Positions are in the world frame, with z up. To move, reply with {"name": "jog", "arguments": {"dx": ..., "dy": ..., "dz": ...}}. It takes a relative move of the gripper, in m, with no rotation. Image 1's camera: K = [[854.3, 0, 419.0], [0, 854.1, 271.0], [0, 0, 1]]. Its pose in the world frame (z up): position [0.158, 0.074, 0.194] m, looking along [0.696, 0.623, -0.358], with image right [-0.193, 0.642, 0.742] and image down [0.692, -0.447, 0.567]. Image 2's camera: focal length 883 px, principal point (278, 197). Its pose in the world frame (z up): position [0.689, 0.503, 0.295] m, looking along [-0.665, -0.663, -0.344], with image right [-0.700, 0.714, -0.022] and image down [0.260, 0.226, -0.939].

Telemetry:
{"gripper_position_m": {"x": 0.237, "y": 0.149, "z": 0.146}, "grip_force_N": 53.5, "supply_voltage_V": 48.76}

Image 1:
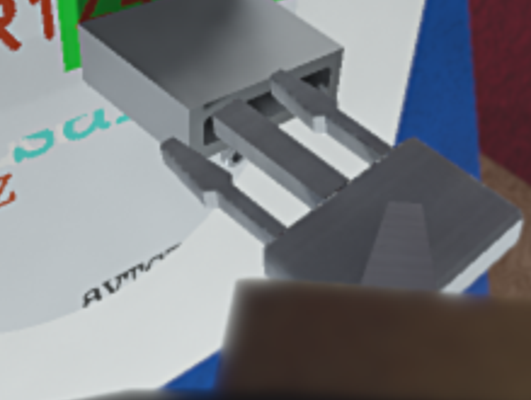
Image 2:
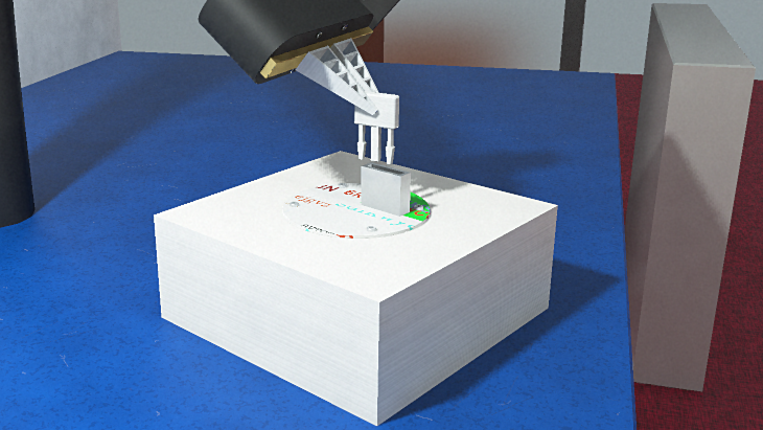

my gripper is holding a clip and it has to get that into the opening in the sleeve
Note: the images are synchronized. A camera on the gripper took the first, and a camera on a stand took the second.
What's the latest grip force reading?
53.5 N
